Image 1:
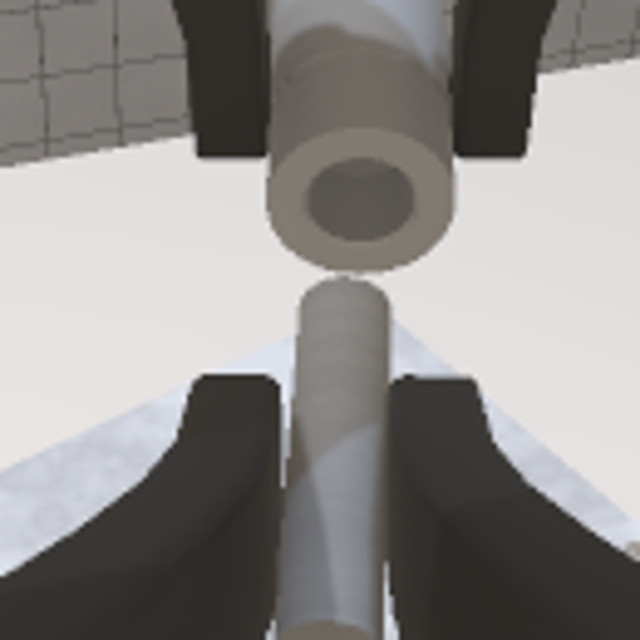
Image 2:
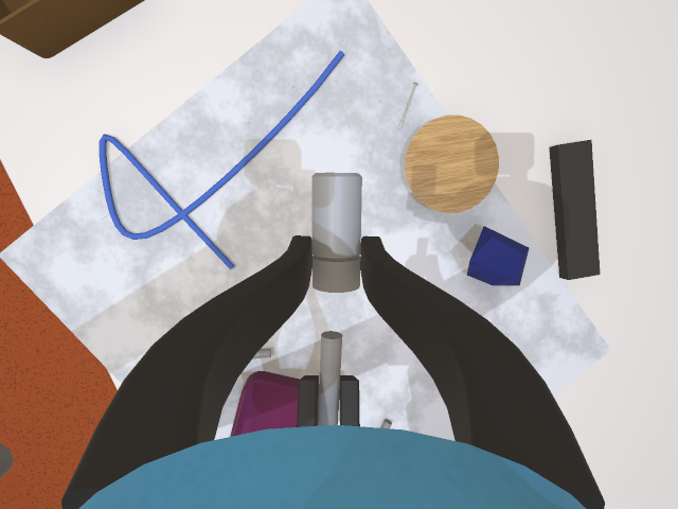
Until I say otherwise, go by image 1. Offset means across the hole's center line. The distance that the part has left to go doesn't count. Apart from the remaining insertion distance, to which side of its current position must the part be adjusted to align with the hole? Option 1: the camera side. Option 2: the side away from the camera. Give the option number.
2
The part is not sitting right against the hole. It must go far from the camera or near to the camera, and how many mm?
Far from the camera, by 4 mm.
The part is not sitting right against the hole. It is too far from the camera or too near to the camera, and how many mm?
Too near to the camera, by 4 mm.
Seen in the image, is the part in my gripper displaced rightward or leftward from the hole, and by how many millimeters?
Leftward, 2 mm
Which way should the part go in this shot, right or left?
It should go right.
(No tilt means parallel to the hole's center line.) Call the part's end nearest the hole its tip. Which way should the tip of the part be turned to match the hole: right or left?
Left
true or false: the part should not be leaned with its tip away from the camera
true
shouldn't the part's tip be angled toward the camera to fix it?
yes
